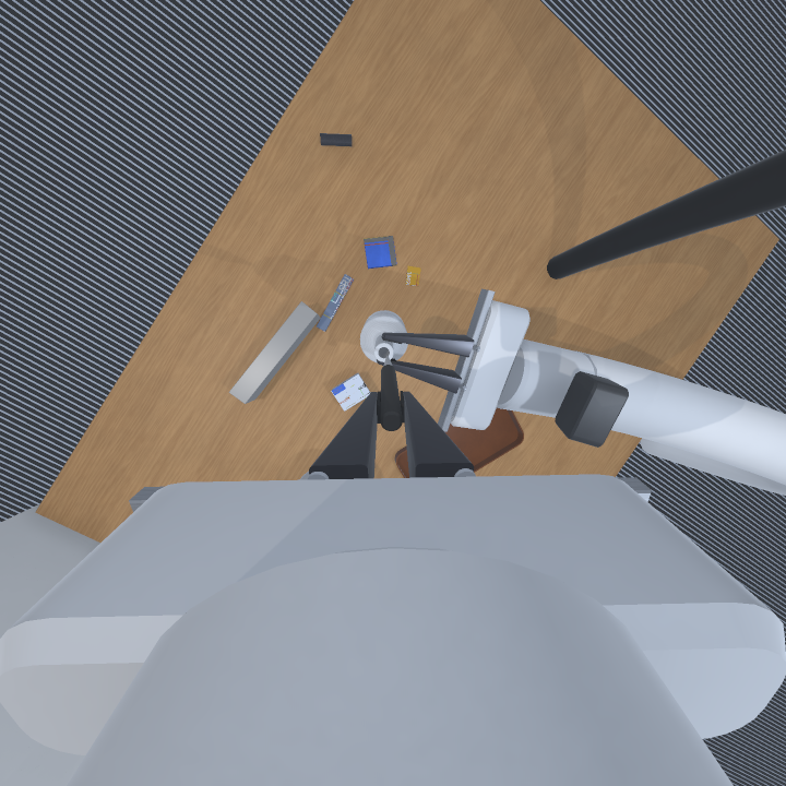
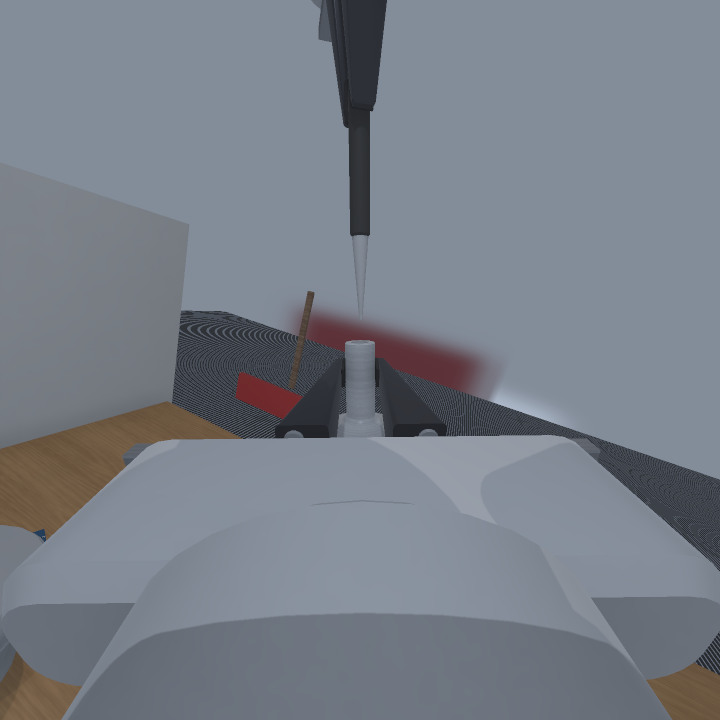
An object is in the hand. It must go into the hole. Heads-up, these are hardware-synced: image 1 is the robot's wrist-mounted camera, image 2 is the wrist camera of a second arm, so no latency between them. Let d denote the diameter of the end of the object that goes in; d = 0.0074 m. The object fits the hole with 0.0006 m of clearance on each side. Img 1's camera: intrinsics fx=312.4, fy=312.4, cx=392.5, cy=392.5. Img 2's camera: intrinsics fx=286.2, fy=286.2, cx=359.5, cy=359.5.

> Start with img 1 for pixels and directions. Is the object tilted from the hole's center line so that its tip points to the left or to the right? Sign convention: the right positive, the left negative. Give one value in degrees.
-0.7
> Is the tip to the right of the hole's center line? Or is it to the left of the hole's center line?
Right
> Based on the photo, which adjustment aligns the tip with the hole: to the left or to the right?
Left
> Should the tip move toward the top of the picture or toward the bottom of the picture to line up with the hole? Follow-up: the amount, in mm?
0.0 mm
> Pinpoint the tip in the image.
(387, 356)
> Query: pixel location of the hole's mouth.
(383, 352)
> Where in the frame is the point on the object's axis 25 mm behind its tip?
(387, 366)
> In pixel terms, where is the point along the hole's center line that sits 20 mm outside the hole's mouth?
(383, 359)
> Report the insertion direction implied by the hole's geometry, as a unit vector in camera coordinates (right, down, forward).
[-0.02, -0.35, 0.94]
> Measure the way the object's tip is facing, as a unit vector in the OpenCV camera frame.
[-0.03, -0.35, 0.93]
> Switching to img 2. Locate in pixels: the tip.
(360, 319)
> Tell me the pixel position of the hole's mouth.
(359, 342)
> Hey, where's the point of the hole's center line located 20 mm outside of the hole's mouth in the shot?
(359, 300)
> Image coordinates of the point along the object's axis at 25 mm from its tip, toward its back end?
(360, 264)
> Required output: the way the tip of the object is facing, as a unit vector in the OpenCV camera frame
[0.01, 0.98, 0.22]
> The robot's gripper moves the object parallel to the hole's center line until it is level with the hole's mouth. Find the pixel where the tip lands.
(361, 342)
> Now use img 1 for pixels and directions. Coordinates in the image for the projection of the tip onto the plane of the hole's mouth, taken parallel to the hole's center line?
(387, 352)
